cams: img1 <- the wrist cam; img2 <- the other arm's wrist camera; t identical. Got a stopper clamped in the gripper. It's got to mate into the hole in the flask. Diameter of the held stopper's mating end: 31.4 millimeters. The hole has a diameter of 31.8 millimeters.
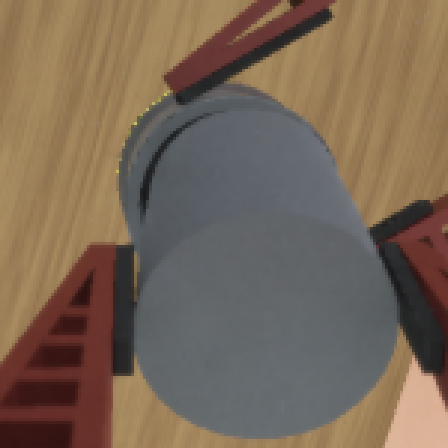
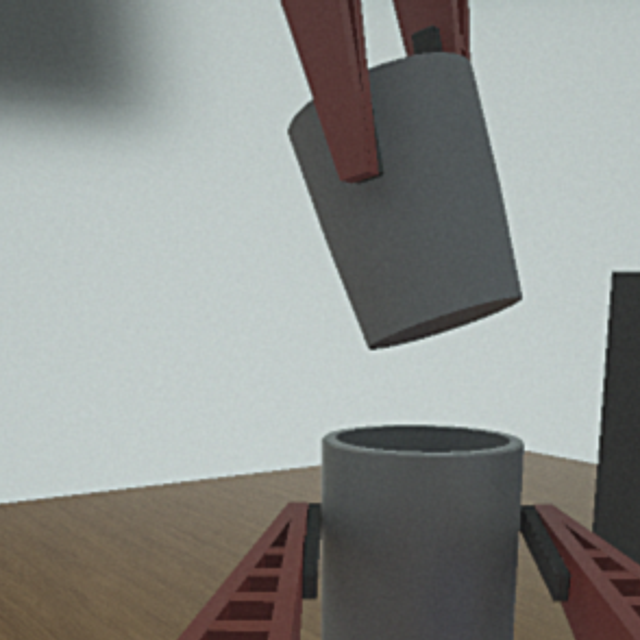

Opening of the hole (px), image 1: (233, 205)
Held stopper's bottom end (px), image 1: (243, 195)
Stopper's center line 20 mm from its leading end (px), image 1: (253, 258)
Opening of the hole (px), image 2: (422, 437)
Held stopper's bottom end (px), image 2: (444, 324)
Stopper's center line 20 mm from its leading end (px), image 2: (411, 213)
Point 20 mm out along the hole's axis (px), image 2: (425, 326)
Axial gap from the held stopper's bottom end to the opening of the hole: 2.03 cm
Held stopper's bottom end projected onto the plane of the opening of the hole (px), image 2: (440, 439)
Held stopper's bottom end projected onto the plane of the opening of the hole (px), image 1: (233, 184)

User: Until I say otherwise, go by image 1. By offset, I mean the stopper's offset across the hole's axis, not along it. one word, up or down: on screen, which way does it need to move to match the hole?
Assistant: down

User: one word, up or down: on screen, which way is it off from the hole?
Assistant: up

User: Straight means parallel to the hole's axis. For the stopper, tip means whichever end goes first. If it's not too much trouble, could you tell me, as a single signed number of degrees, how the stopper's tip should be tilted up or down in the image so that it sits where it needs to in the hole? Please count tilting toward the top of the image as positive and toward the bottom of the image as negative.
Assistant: -20°
